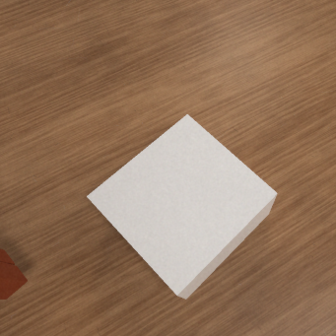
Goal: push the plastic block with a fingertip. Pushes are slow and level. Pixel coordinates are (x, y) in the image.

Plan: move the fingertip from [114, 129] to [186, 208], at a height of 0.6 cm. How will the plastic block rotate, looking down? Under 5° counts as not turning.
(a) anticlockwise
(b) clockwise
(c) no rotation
c
